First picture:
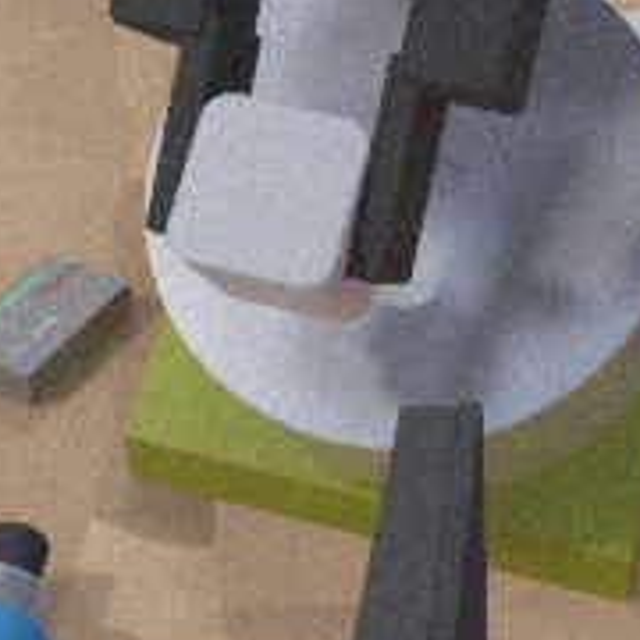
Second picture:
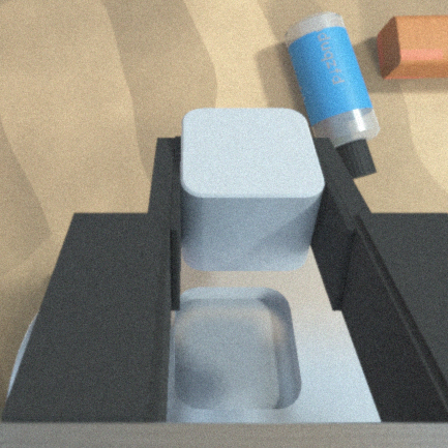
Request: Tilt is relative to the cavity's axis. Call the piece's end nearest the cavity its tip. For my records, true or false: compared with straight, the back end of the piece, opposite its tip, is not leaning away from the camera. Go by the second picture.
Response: False
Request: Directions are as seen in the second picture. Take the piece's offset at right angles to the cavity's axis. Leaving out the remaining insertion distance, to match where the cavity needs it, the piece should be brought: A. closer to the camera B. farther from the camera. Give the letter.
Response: A
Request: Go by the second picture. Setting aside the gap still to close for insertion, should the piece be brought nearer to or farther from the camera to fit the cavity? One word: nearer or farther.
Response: nearer
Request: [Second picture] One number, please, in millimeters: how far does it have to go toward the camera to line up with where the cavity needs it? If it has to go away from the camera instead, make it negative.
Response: +13.3 mm
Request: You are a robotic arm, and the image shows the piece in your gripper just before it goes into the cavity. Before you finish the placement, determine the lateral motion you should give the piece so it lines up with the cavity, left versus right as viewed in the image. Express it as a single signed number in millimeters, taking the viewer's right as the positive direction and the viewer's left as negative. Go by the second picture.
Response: +2.2 mm
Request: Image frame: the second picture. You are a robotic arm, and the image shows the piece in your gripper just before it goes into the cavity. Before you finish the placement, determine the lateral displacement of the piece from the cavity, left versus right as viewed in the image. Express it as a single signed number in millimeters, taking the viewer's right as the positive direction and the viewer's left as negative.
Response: -2.2 mm
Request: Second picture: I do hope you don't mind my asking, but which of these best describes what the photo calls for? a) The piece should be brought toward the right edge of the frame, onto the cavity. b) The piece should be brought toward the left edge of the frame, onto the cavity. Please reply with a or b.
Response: a
